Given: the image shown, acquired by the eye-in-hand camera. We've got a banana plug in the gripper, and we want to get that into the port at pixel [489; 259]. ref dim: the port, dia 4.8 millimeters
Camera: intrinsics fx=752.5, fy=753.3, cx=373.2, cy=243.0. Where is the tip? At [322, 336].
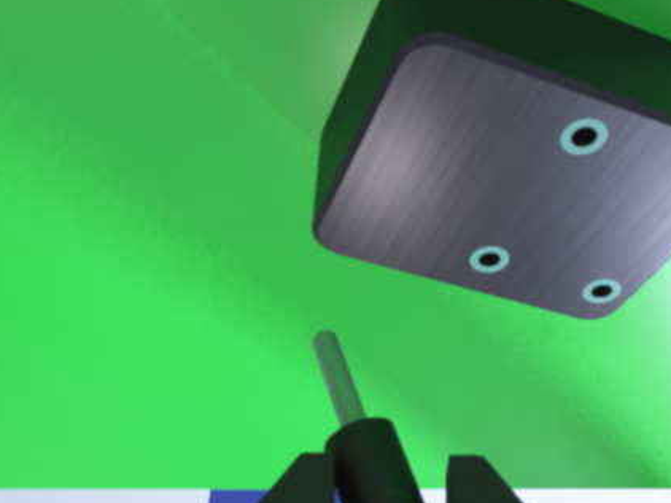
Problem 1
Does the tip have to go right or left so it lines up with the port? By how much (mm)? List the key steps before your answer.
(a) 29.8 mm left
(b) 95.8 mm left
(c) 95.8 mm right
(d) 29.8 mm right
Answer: Tip at [322, 336], port at [489, 259]
Gap along the axis ≈ 39.1 mm
Pushed straight in, it lands at [335, 163]
Its miss has a component of 150.1 px left
Scale that way ≈ 5.03 px/mm
Offset = 150.1 / 5.03 = 29.8 mm
Answer: d

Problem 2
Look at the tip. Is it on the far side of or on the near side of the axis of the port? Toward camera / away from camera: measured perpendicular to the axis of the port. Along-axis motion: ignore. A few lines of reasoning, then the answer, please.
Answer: Tip at [322, 336], port at [489, 259]
Gap along the axis ≈ 39.1 mm
Pushed straight in, it lands at [335, 163]
Its miss has a component of 101.4 px to the near side
Scale that way ≈ 3.54 px/mm
Offset = 101.4 / 3.54 = 28.6 mm
Answer: Near side

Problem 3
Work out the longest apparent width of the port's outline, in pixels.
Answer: 23

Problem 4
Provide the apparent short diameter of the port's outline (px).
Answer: 15

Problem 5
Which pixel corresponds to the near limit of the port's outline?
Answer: [489, 252]

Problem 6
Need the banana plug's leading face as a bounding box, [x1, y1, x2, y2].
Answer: [313, 330, 331, 341]

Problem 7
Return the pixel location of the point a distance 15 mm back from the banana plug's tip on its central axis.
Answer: [352, 419]

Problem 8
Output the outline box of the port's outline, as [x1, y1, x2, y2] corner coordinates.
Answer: [478, 252, 500, 266]

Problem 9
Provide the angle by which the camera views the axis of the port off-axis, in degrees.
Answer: 49

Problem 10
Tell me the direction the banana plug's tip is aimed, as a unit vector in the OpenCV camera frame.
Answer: [-0.32, -0.69, 0.65]
